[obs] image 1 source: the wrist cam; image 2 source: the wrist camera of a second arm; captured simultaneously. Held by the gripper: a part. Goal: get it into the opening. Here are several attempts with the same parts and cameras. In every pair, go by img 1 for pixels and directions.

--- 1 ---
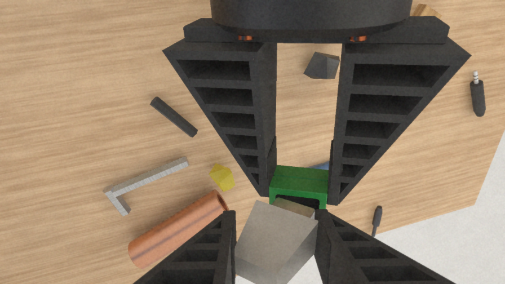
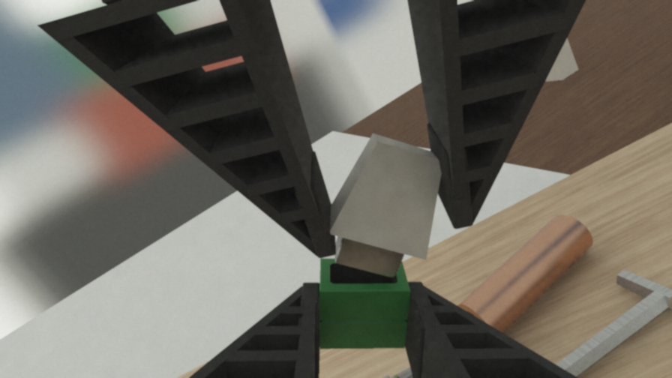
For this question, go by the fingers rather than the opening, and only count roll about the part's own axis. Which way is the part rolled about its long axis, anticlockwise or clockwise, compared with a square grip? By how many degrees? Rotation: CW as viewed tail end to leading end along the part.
anticlockwise, 4 degrees

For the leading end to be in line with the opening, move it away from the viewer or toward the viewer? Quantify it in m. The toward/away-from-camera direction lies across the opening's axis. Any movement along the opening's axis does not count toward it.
away, 0.001 m

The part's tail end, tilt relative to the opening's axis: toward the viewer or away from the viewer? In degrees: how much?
away, 9 degrees

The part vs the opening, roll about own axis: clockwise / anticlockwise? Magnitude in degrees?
0 degrees

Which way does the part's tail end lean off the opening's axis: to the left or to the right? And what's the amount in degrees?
left, 16 degrees

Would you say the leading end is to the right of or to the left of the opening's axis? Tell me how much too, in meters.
0.000 m
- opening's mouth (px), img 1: (296, 206)

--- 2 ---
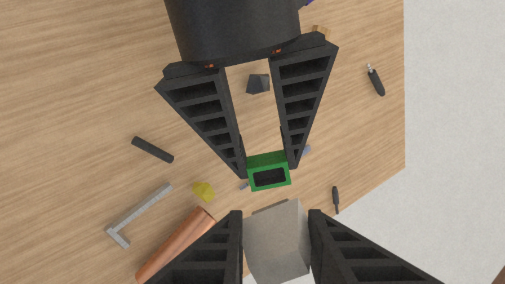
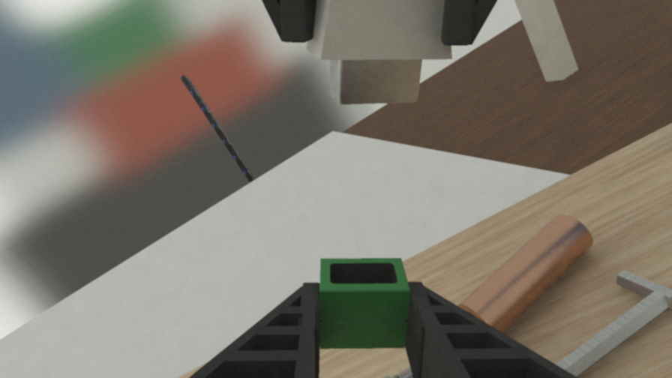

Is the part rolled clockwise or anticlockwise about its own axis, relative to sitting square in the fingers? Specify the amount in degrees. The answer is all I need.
anticlockwise, 24 degrees

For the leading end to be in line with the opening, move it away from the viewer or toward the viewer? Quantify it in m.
away, 0.008 m

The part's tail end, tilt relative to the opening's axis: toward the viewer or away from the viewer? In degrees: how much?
0 degrees

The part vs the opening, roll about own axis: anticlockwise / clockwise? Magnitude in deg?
anticlockwise, 13 degrees

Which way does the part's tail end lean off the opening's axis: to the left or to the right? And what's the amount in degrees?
left, 1 degree

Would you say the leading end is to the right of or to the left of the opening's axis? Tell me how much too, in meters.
0.000 m
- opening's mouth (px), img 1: (269, 177)

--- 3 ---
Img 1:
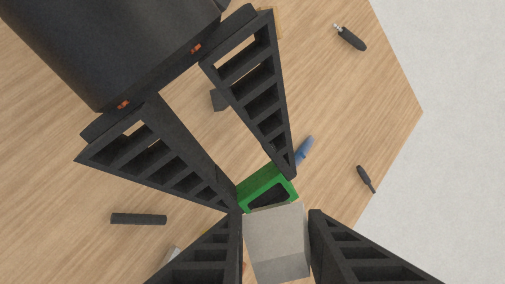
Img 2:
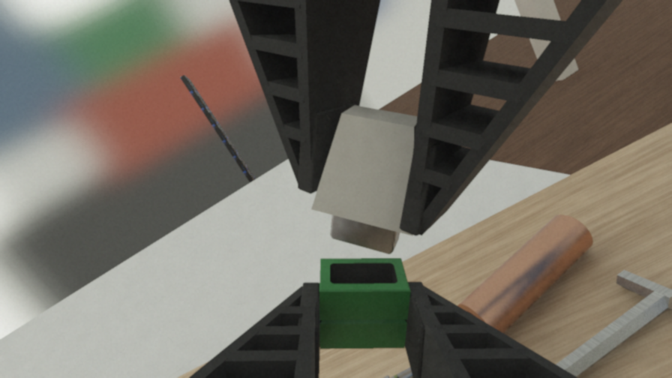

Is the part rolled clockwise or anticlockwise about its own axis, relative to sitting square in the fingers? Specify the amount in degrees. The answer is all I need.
anticlockwise, 14 degrees

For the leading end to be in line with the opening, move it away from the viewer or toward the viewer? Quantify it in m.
0.000 m

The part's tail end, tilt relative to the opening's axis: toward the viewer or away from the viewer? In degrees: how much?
away, 2 degrees

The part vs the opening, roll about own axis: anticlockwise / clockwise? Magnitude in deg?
clockwise, 21 degrees

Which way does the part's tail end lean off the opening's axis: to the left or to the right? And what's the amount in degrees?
left, 5 degrees

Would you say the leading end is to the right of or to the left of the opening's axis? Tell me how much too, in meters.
0.000 m
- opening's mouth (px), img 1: (268, 200)

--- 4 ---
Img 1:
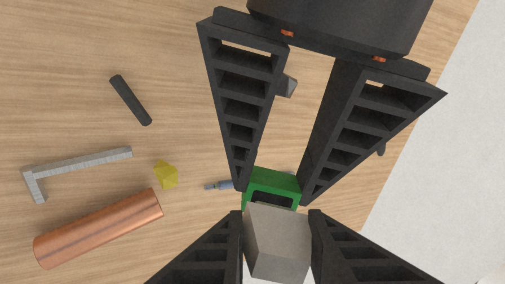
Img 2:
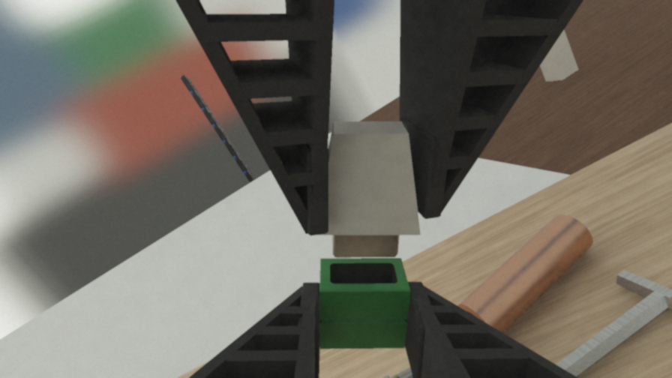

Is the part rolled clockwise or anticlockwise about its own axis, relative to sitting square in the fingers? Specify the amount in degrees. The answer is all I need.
clockwise, 15 degrees

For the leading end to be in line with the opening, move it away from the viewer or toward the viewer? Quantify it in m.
0.000 m

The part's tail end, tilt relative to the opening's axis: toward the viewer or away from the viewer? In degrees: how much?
0 degrees

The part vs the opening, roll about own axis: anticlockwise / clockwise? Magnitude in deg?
0 degrees

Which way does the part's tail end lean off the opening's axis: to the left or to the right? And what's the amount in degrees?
0 degrees

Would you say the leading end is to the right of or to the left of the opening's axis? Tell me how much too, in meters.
0.000 m
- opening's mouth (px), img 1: (271, 203)
